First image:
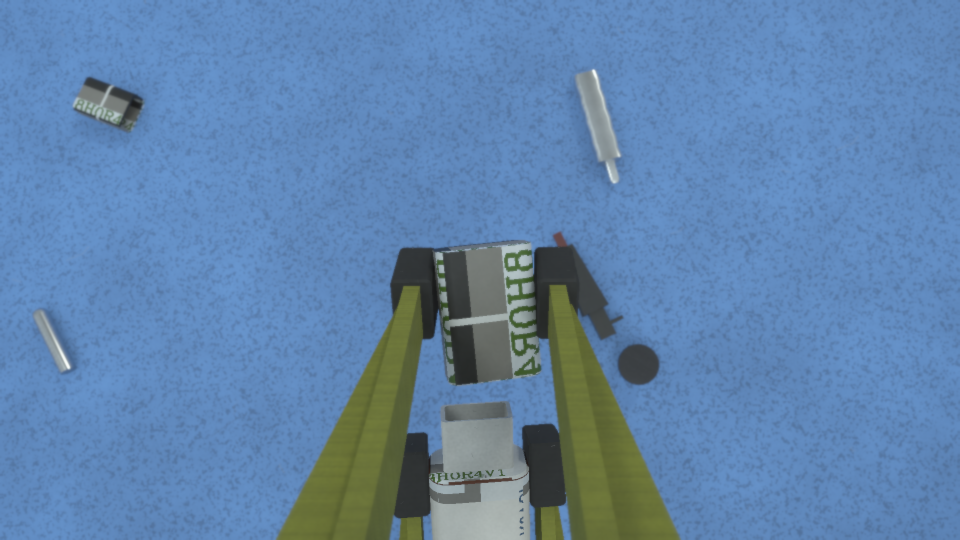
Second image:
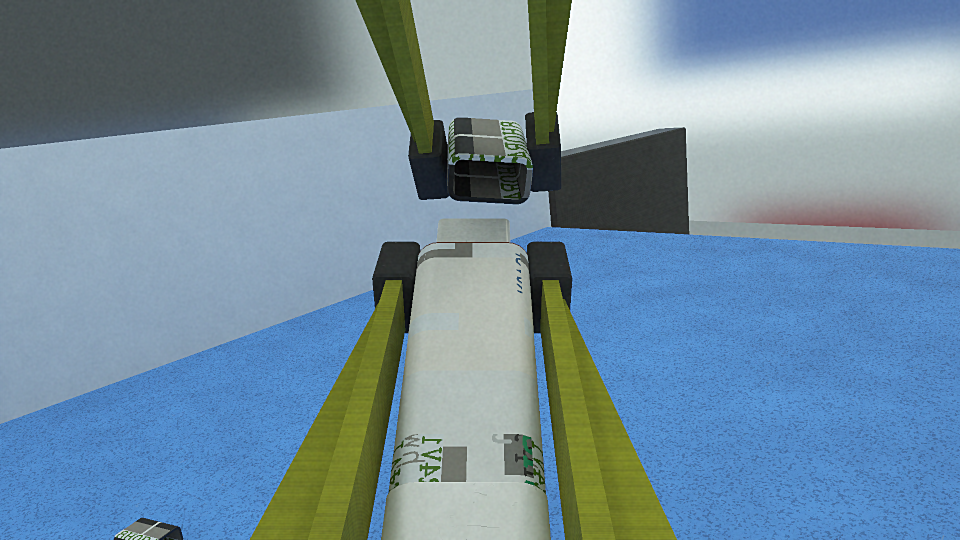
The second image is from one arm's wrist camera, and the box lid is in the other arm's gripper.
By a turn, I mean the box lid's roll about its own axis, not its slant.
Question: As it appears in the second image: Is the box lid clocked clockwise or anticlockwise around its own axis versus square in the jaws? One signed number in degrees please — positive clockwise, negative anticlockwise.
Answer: 10.2

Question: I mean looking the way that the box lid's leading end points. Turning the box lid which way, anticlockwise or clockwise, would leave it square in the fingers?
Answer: Clockwise

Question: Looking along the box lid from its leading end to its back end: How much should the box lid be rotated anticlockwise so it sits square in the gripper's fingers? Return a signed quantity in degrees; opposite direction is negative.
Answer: 10.2

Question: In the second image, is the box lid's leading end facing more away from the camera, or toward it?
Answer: Toward
